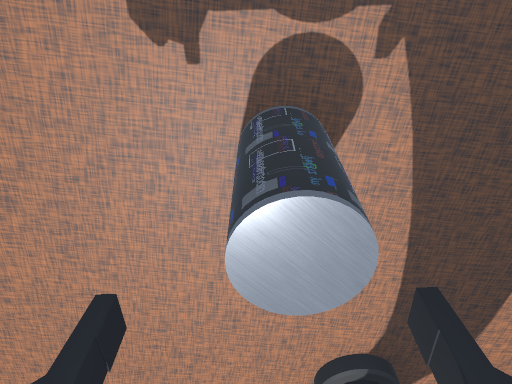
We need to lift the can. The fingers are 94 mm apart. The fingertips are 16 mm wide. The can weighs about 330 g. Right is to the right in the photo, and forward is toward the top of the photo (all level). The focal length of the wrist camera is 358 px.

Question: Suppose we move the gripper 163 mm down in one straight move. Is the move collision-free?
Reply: No

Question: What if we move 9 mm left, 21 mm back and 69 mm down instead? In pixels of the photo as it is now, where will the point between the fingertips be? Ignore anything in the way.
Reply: [245, 234]

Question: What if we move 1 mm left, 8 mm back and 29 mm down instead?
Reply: [262, 266]

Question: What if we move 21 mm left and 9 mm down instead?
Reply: [203, 287]
